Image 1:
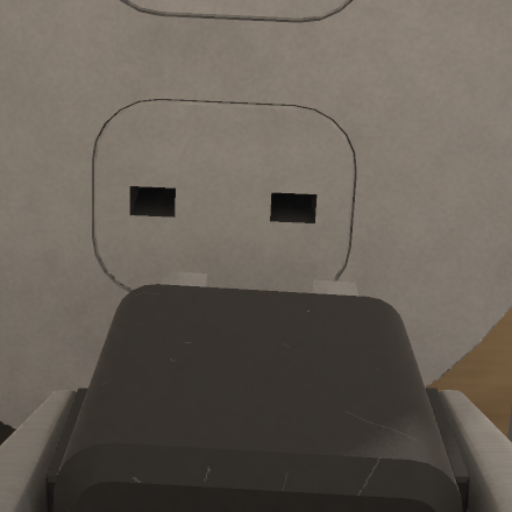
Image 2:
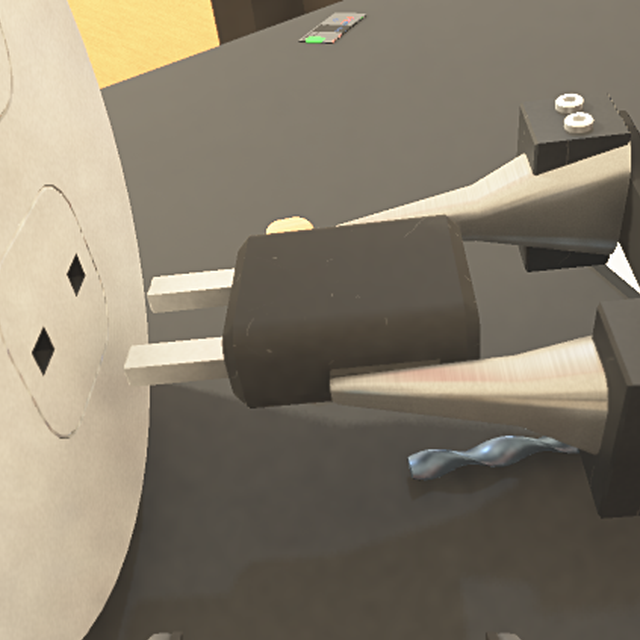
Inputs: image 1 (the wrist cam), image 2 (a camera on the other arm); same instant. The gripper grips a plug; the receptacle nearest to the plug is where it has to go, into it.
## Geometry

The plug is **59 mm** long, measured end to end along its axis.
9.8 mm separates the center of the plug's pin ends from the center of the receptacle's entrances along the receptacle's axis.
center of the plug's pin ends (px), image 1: (259, 287)
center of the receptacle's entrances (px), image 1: (223, 204)
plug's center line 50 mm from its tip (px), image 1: (257, 486)
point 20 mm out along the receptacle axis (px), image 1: (217, 250)
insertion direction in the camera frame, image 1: [0.00, -0.27, 0.96]
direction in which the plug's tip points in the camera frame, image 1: [0.01, -0.27, 0.96]
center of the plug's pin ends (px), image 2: (140, 328)
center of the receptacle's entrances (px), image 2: (60, 310)
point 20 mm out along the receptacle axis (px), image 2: (176, 298)
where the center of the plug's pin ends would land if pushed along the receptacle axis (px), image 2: (88, 334)
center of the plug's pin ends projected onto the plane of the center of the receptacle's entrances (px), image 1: (259, 263)

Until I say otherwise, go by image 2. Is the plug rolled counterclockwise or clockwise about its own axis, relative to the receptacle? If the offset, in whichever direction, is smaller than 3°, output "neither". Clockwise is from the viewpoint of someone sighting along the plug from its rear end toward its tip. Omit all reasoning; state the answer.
neither

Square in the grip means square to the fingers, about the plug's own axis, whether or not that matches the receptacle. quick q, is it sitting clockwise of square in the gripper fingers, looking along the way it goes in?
yes

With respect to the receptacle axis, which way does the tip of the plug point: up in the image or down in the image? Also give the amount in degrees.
0°

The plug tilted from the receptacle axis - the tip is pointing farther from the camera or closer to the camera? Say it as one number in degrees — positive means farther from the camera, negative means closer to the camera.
0

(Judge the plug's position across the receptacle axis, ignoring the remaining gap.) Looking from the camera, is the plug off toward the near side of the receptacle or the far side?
Far side

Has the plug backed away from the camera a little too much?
Yes

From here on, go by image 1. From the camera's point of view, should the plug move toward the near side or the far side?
Toward the near side.

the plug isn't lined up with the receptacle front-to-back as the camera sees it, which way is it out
back, away from the camera

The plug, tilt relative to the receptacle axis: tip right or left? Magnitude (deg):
0°
